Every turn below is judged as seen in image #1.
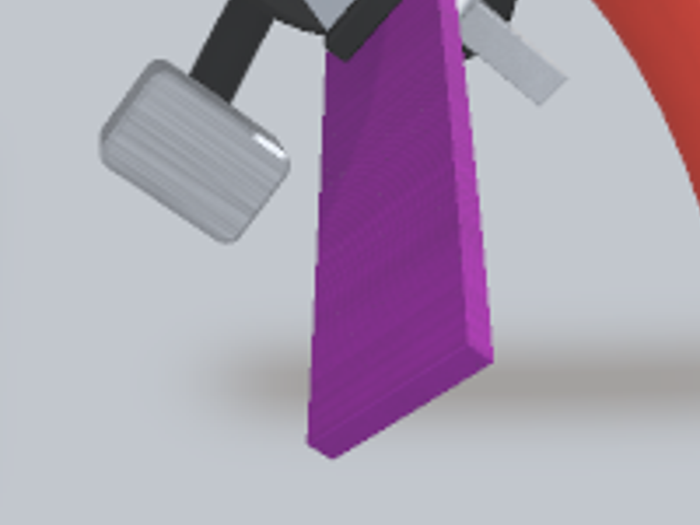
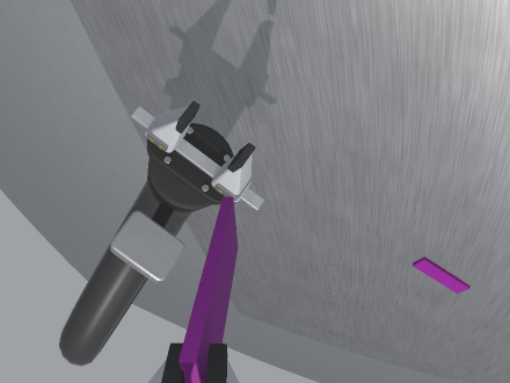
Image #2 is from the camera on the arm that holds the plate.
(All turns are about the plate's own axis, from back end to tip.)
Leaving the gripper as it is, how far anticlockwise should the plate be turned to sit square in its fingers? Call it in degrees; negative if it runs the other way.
+5.0

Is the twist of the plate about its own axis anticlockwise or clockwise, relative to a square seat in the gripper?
Clockwise

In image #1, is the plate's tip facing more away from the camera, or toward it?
Toward
